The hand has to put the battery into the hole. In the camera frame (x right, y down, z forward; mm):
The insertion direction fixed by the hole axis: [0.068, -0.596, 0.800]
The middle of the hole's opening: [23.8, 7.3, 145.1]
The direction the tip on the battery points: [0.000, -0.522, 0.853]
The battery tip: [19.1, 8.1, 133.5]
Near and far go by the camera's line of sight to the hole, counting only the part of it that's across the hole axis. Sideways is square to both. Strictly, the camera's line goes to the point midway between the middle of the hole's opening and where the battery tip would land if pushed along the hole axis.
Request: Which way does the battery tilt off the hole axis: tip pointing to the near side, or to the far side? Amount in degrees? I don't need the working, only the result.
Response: Far side, 5°
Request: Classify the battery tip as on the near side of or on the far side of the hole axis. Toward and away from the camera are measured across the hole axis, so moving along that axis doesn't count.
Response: Near side
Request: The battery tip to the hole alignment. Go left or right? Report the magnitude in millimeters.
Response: Right, 3 mm
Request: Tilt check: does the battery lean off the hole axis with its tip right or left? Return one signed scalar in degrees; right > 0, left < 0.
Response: -5
